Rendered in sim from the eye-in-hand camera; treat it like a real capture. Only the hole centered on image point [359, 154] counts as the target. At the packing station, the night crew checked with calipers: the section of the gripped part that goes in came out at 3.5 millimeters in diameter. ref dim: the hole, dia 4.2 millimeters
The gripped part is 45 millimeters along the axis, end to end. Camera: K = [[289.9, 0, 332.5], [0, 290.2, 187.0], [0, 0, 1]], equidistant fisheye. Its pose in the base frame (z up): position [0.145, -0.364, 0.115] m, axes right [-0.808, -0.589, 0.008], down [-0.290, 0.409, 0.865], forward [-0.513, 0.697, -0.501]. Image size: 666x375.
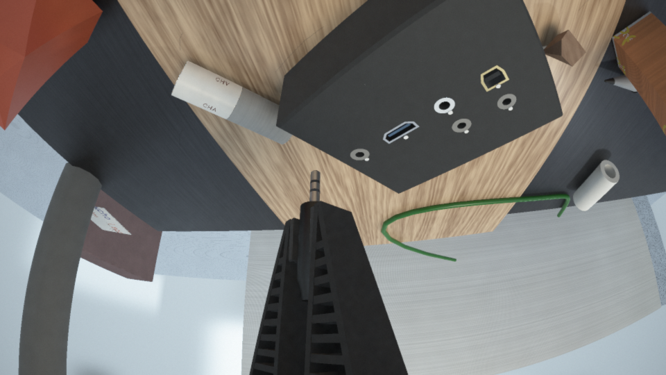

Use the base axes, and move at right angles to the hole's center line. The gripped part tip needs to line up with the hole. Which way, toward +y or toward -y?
+y

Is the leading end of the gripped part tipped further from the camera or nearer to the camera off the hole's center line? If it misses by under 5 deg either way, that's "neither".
neither

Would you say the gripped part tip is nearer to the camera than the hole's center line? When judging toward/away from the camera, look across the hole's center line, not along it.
Yes

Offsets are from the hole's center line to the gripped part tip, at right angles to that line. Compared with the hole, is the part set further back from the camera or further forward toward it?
Further forward

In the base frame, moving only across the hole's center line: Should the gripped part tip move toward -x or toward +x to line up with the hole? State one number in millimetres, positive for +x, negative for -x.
-27

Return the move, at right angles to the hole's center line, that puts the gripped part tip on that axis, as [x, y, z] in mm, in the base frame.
[-27.0, 5.3, 0.0]

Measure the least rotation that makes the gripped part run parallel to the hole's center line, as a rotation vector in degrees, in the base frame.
[1, 0, 0]

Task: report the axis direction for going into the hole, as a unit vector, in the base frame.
[0.00, 0.00, -1.00]
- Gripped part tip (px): (315, 171)
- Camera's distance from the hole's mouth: 13.4 cm
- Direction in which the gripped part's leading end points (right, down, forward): [0.00, -0.87, 0.49]
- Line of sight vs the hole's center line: 53.6 deg
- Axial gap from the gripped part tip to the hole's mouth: 23 mm
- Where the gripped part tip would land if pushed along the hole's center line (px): (317, 125)
